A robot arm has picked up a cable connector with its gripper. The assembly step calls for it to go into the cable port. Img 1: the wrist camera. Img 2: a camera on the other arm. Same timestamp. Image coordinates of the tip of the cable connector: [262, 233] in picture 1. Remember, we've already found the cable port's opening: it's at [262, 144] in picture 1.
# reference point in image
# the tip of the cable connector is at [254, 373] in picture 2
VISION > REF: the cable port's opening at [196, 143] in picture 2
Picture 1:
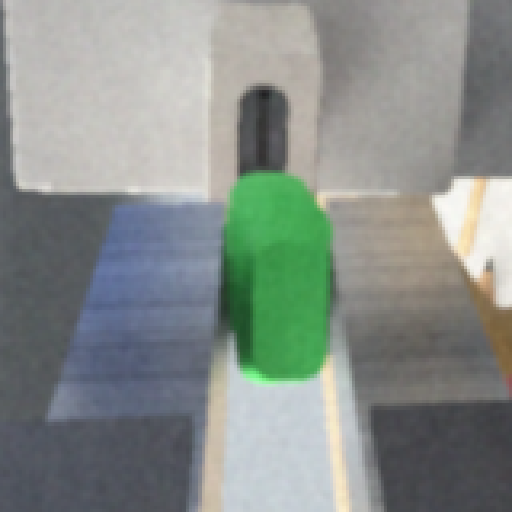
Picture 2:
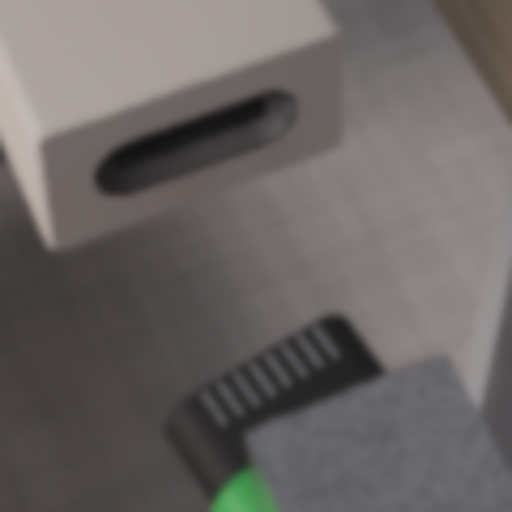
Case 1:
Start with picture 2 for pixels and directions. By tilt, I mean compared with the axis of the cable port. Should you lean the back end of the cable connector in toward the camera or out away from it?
toward
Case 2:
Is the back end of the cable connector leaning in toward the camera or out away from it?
away
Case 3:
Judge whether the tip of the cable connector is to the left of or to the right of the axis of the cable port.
Left
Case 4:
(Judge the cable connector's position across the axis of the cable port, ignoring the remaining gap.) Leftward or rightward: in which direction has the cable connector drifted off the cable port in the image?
Leftward
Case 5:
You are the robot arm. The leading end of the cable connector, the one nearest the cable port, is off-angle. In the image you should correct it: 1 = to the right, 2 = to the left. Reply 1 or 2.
1
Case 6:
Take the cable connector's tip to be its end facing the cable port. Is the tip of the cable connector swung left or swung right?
It's swung left.
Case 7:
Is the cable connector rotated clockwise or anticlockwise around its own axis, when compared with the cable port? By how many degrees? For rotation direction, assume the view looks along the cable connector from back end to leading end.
0°
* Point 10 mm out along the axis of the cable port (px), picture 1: [262, 166]
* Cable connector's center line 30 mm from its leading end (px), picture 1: [286, 301]
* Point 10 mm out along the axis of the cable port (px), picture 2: [238, 224]
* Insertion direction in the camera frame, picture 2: [-0.38, -0.63, 0.67]
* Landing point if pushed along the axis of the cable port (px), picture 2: [150, 160]
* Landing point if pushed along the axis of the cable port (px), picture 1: [261, 171]
